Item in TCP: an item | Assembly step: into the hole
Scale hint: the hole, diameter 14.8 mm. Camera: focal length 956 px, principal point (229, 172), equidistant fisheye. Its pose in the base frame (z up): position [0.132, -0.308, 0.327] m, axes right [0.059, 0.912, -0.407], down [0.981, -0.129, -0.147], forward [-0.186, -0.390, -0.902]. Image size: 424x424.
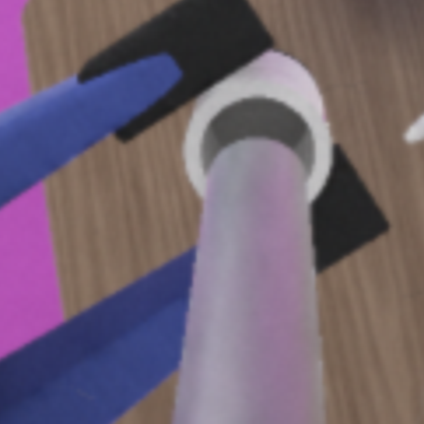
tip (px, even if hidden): (257, 182)
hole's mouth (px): (257, 153)
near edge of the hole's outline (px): (259, 96)
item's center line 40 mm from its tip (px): (250, 381)
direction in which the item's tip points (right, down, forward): [0.04, -0.41, 0.91]
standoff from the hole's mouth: 7 mm
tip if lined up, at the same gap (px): (257, 169)
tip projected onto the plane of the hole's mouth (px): (257, 164)
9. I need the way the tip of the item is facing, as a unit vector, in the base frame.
[-0.57, -0.27, -0.78]
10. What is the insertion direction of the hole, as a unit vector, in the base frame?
[-0.48, -0.30, -0.83]
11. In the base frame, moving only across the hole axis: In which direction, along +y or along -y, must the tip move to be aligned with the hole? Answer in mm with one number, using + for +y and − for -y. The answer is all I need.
0
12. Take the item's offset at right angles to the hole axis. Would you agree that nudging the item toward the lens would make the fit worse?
No
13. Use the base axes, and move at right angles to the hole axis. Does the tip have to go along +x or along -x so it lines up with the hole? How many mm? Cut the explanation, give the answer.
-x, 1 mm
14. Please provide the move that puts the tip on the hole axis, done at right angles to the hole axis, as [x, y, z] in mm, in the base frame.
[-1.4, 0.4, 0.6]
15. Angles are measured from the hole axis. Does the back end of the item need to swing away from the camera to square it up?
No
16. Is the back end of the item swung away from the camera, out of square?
Yes
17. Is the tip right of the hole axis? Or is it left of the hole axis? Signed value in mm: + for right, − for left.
0
